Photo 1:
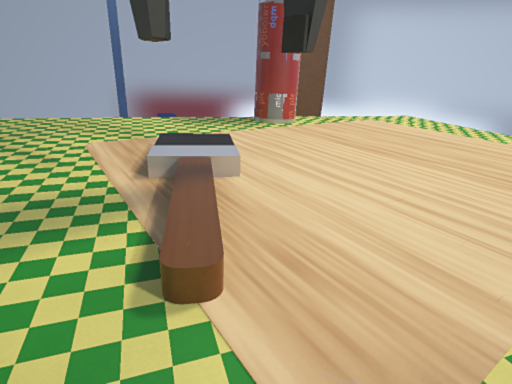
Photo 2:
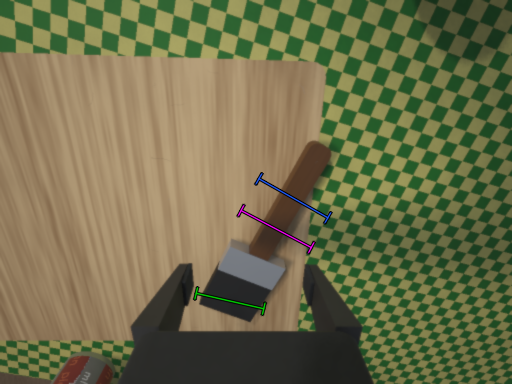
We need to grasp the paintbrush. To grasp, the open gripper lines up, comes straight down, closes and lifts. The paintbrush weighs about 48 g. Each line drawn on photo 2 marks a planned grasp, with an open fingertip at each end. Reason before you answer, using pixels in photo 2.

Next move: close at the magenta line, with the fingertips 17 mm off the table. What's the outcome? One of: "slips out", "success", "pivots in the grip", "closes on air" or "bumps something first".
Open fingertips: (241, 210) and (311, 247)
Way in: clear.
Between the pads: nothing. They close 5 mm short of it.
Answer: closes on air
